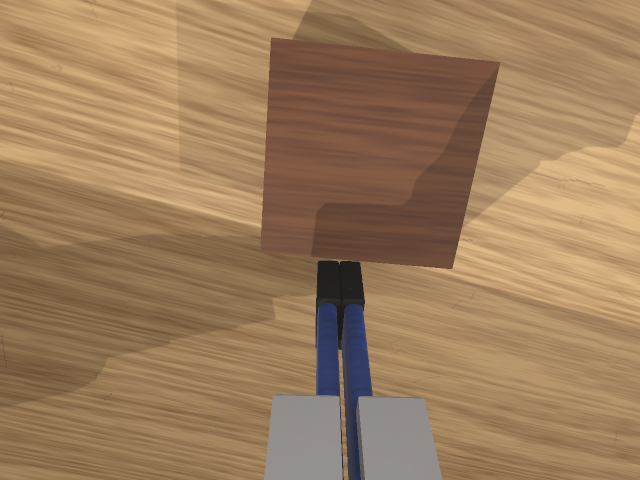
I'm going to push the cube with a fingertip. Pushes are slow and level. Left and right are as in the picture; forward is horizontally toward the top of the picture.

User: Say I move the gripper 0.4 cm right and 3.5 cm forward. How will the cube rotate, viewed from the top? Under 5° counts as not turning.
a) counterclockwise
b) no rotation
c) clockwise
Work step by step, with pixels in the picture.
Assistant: The push goes from [337, 285] to [349, 194].
In the picture, it goes mostly up.
The center of mass is at [360, 148]. Projected to the push's height, it's at [357, 142].
The push's line passes through the center of mass.
Pushing up, through the center of mass, slides it with almost no turn.
Answer: b
